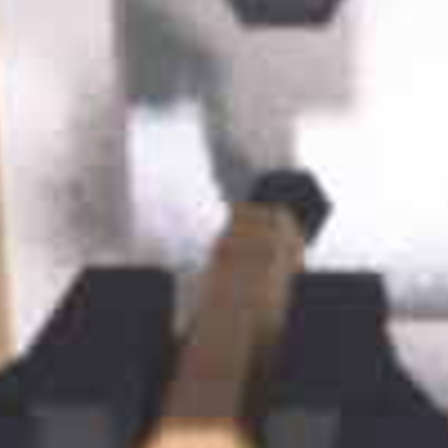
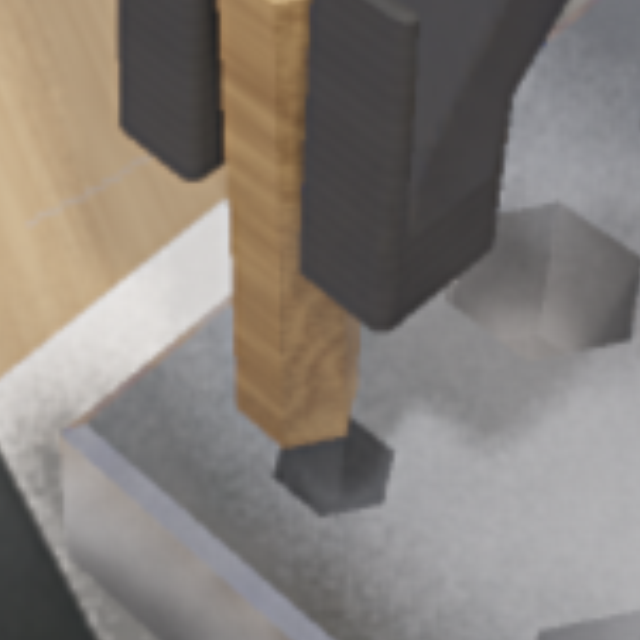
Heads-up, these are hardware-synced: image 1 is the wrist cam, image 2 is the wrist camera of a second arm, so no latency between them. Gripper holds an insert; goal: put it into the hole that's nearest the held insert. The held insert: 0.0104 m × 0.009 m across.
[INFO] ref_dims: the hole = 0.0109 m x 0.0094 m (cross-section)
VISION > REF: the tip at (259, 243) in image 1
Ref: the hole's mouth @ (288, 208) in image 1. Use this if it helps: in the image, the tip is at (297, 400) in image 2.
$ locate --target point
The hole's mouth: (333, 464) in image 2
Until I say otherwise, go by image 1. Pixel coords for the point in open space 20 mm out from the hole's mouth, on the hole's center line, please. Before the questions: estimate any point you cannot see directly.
(277, 254)

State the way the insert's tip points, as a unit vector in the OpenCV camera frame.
[-0.02, -0.34, 0.94]

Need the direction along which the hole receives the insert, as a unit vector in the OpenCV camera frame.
[-0.02, -0.30, 0.95]

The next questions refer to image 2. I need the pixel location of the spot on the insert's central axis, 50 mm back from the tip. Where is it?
(292, 13)

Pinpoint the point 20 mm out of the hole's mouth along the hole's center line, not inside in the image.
(343, 327)

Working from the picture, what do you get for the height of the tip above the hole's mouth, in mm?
8.6 mm

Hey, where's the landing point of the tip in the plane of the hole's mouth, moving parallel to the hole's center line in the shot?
(294, 457)

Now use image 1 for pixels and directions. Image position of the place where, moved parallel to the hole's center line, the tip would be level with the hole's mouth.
(264, 224)

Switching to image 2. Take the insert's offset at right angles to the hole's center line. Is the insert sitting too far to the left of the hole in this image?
Yes

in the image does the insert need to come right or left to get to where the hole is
right

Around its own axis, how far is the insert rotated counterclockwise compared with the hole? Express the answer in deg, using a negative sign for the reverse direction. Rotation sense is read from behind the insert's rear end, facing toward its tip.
-1.5

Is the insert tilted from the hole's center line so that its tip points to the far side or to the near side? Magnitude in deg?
Far side, 1.7 degrees

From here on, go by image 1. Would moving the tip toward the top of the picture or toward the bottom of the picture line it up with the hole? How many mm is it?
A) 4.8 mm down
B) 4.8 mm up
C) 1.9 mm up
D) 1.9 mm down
C

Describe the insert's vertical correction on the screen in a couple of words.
Move it up
